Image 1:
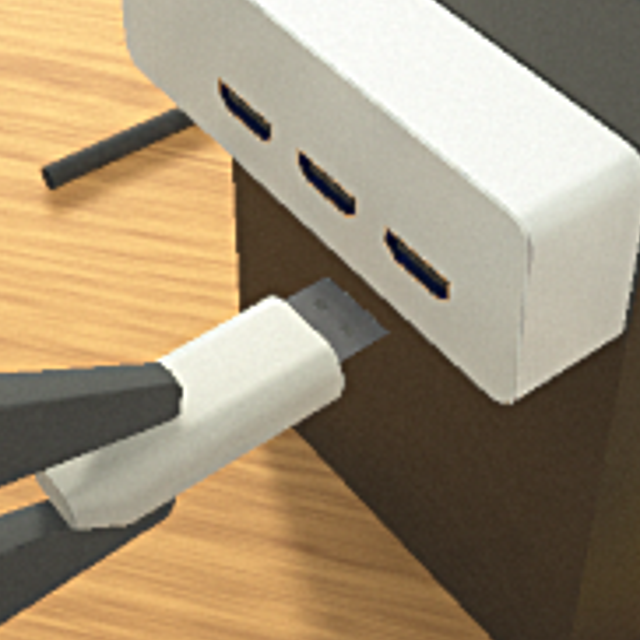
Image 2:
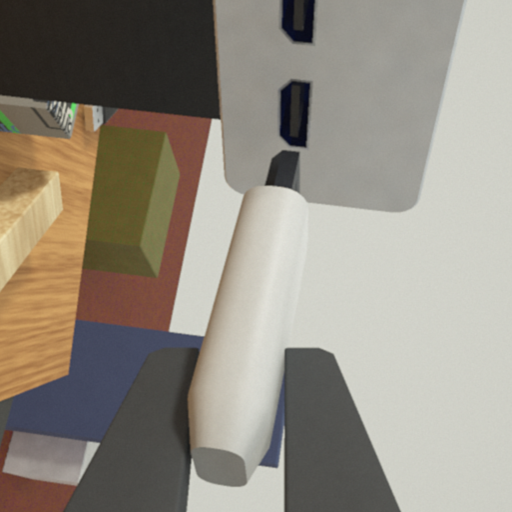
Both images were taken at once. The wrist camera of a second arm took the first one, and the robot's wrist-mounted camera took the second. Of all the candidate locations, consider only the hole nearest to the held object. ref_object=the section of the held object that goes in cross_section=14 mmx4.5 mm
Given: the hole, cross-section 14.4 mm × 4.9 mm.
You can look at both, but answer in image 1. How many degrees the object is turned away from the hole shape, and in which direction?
1.7° counterclockwise

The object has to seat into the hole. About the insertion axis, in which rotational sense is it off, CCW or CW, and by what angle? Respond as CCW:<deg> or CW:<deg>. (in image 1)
CCW:1.7

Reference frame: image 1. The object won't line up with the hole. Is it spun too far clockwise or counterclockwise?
It's spun 1.7° too far counterclockwise.

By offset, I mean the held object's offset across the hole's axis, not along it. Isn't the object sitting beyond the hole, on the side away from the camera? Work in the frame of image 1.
No

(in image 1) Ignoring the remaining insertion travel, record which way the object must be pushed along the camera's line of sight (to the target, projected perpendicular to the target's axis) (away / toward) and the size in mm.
Away, 2.0 mm

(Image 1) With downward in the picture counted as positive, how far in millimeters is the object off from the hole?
+1.9 mm
